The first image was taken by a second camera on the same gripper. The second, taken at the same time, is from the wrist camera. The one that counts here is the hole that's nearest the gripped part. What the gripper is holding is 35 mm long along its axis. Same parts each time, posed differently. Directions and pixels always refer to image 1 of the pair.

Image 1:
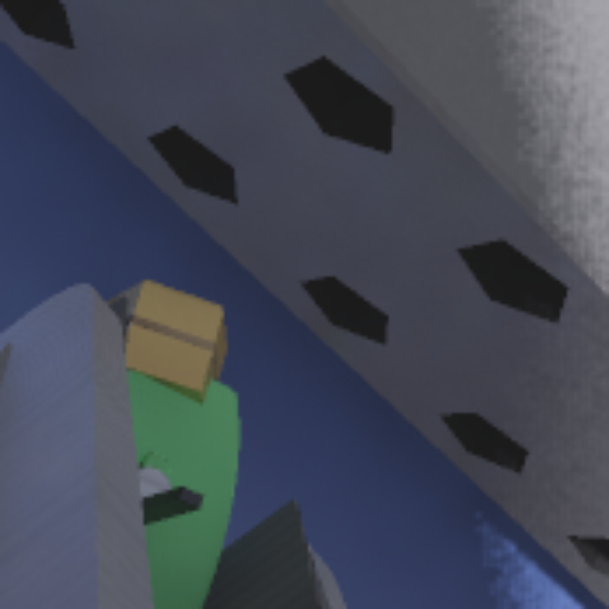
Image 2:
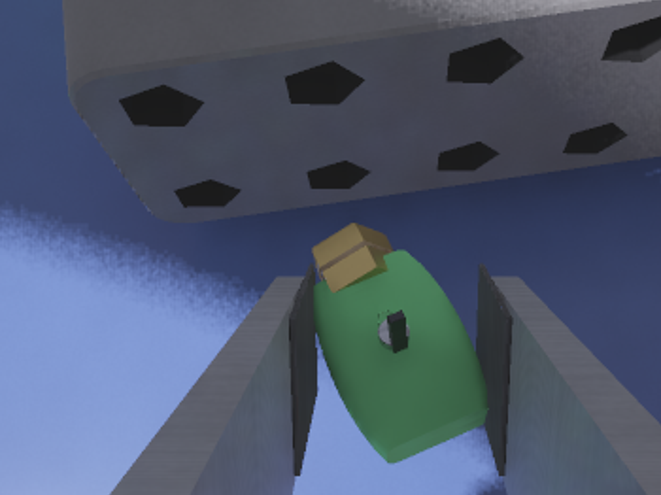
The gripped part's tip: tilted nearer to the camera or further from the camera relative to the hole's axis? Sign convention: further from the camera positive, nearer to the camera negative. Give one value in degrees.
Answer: 7

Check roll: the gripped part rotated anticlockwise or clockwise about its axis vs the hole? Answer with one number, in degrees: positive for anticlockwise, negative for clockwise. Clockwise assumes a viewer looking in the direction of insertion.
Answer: 0

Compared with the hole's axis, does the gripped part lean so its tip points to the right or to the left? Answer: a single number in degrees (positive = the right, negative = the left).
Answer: -18
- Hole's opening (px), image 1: (342, 106)
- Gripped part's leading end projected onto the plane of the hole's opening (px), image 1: (318, 114)
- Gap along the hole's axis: 26.8 mm

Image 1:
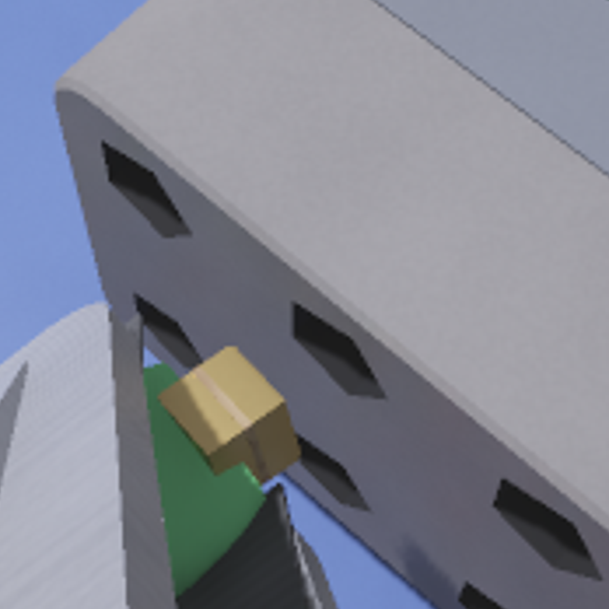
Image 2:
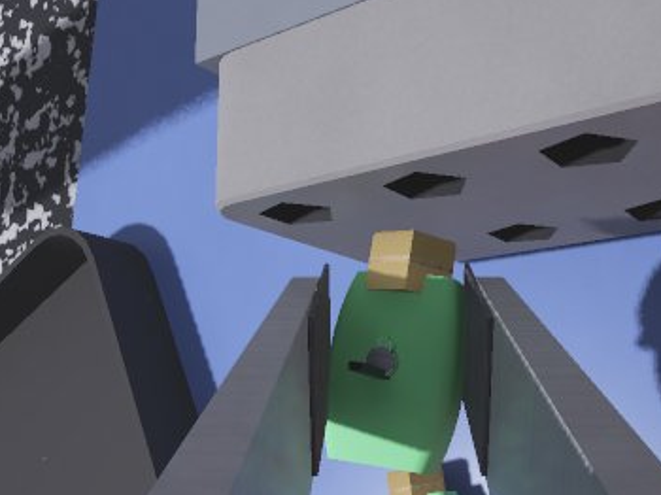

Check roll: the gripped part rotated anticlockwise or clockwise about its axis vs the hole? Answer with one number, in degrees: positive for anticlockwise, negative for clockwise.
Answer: -12

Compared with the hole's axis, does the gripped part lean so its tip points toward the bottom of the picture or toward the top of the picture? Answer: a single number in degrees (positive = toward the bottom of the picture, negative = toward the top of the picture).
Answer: 9
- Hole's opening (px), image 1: (334, 354)
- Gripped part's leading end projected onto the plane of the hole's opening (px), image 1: (321, 340)
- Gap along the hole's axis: 8.6 mm

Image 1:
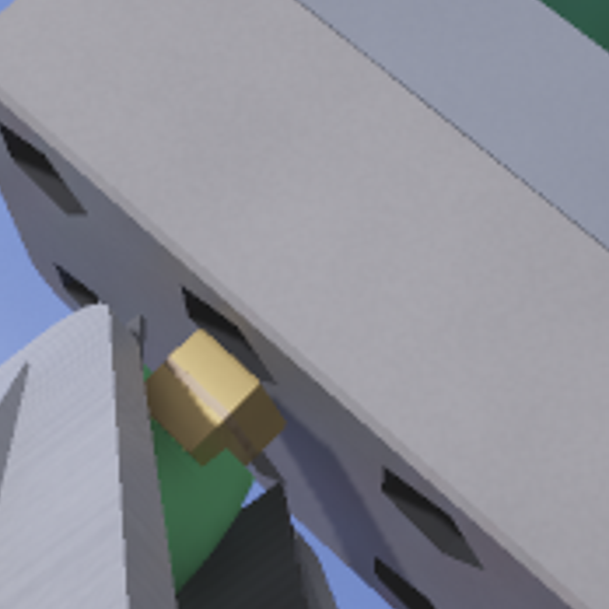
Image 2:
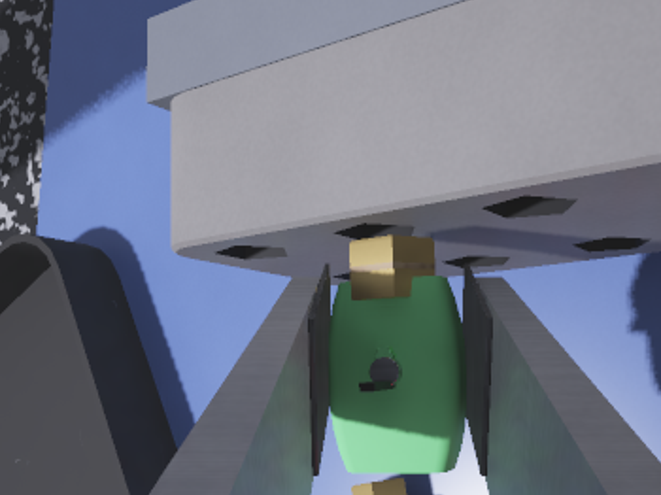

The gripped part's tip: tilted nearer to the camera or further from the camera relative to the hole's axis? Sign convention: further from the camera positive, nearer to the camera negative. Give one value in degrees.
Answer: -4

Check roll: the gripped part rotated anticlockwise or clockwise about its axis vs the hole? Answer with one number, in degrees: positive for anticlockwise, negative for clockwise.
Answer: -16

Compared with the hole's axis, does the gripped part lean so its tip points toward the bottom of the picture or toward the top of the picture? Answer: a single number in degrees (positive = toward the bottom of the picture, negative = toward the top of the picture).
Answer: 0
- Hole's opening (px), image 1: (225, 338)
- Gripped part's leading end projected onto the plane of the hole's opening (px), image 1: (255, 357)
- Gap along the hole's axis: 2.3 mm

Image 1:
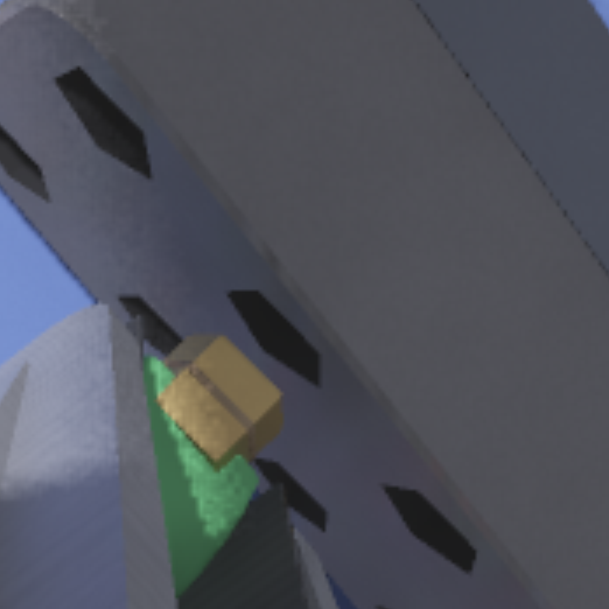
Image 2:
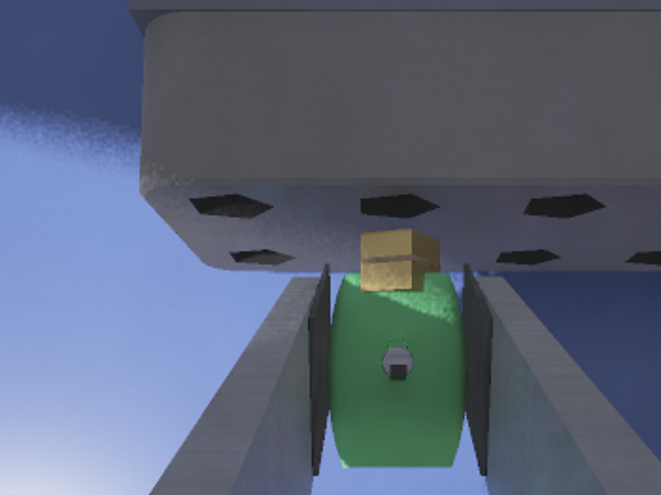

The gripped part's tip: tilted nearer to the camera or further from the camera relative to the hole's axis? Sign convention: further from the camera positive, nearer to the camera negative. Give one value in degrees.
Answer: 0

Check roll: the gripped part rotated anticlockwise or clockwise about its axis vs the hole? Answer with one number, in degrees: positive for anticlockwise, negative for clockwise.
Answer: 0

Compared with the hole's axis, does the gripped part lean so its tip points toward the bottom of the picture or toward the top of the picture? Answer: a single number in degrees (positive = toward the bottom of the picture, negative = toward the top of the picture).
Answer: 0
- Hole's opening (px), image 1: (276, 335)
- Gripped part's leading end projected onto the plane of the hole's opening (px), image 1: (284, 335)
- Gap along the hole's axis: 5.8 mm

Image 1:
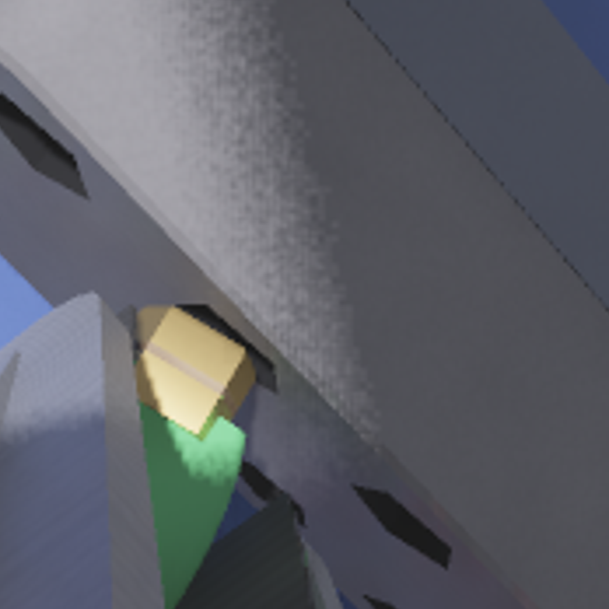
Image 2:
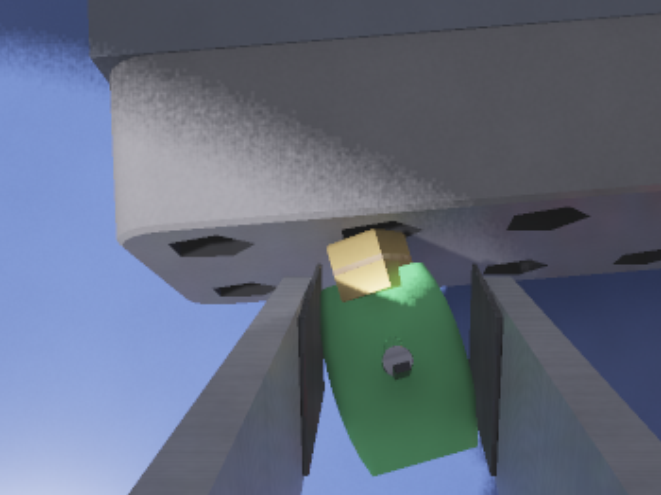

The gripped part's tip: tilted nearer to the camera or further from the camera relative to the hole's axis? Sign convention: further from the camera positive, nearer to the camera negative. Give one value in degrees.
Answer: -3

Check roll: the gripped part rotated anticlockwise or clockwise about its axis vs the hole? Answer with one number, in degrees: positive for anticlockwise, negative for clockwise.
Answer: 0

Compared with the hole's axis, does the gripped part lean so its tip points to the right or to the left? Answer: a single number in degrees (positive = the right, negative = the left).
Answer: -11
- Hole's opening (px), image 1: (230, 346)
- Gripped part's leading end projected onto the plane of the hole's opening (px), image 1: (213, 325)
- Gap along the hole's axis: 1.4 mm

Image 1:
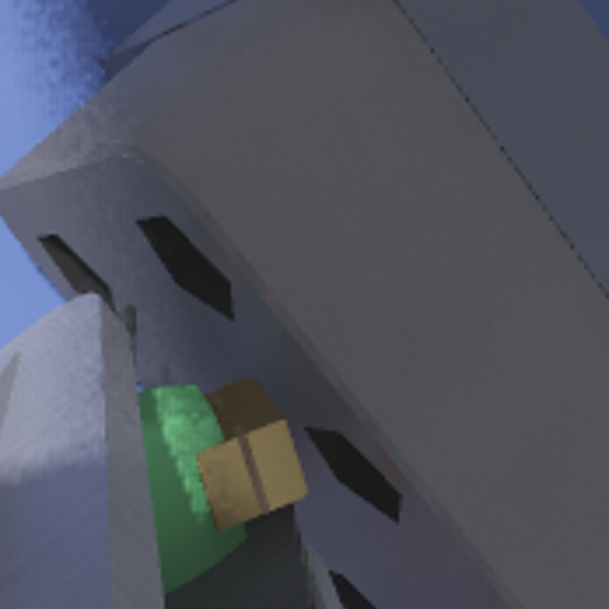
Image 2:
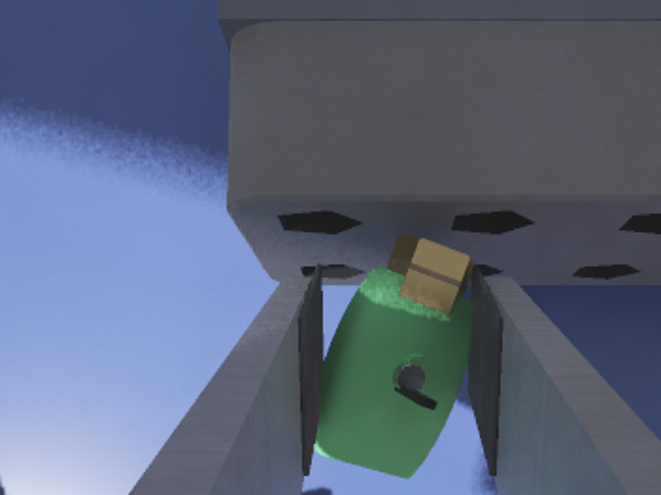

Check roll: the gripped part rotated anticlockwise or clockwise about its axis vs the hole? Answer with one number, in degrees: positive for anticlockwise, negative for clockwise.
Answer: -25

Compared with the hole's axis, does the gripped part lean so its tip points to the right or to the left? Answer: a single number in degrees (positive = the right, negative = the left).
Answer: 23
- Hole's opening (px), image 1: (355, 472)
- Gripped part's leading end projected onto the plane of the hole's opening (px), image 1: (306, 413)
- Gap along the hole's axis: 3.8 mm
